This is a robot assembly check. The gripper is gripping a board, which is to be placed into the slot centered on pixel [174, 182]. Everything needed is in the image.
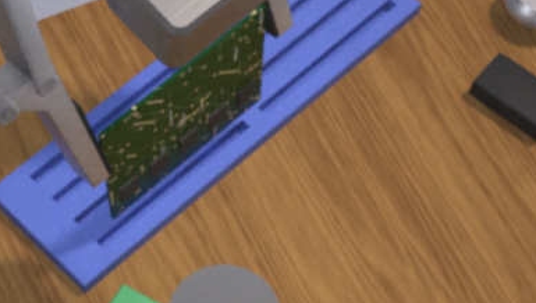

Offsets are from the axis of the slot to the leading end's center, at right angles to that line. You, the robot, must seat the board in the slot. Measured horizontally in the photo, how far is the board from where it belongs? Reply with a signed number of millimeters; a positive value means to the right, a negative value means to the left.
+4.3 mm
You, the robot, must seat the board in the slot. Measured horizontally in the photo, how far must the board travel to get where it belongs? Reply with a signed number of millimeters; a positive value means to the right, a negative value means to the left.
-4.3 mm
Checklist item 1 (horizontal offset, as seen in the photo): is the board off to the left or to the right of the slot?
Right
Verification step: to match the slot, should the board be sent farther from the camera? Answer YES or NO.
NO
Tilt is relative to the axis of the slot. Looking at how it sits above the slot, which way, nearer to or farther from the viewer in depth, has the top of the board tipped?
Toward the viewer
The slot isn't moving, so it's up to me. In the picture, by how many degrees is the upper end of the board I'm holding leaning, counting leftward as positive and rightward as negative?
2°
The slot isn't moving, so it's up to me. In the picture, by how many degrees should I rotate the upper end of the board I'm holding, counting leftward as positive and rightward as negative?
-2°
